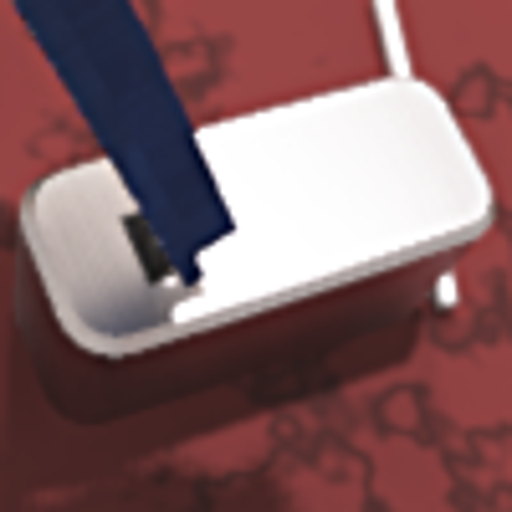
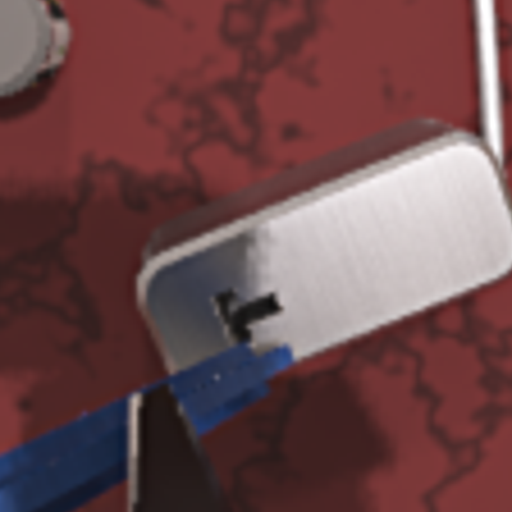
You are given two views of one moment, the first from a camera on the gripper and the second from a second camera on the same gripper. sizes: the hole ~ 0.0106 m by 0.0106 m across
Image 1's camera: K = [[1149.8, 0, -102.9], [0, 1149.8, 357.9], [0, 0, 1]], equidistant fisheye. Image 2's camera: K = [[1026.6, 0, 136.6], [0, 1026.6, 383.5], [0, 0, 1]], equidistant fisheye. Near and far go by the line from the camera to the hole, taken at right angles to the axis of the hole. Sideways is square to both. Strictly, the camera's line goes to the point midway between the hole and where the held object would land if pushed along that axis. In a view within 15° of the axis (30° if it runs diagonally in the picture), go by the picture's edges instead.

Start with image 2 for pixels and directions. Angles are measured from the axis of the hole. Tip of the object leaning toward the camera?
No

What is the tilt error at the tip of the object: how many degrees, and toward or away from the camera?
11° away from the camera

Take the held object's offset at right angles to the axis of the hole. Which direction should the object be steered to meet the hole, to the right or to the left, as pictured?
It should be steered to the left.

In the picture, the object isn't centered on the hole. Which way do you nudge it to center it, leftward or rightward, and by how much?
Leftward, 1.3 mm

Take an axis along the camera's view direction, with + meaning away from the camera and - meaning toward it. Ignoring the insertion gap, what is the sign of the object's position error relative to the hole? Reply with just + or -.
+

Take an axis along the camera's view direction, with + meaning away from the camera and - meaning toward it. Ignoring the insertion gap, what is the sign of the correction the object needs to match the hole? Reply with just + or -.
-

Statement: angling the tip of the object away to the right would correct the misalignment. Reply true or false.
false
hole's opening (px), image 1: (170, 238)
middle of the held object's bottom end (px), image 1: (202, 241)
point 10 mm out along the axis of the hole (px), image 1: (182, 205)
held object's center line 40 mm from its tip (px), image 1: (95, 43)
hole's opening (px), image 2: (251, 313)
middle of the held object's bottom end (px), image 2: (267, 362)
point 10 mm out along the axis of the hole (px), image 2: (254, 328)
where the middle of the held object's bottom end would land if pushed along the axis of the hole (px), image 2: (264, 343)
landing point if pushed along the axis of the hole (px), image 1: (187, 277)

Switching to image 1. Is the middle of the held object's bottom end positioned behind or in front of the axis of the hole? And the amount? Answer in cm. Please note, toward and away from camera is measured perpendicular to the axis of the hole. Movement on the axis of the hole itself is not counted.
in front, 0.46 cm

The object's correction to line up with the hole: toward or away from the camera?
Away
